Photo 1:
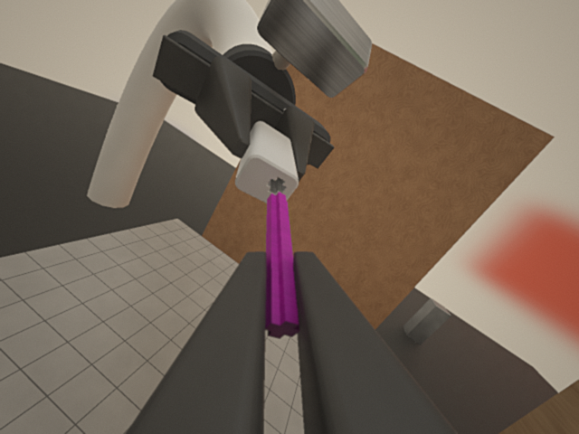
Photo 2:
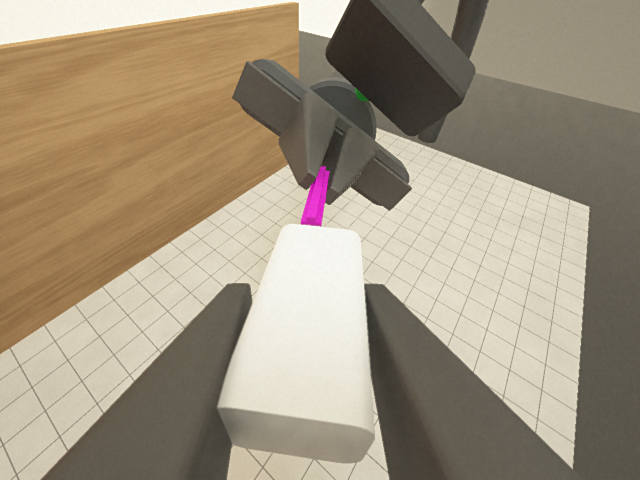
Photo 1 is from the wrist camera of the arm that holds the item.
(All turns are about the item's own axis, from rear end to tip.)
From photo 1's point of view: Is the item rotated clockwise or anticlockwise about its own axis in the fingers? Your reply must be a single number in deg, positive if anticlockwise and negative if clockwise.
-31
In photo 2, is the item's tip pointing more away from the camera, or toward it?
toward
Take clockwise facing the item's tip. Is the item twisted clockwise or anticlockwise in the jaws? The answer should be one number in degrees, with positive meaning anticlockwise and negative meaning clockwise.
31
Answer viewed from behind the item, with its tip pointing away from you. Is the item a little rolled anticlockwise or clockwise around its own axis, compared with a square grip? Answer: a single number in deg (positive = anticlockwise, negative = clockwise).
-31
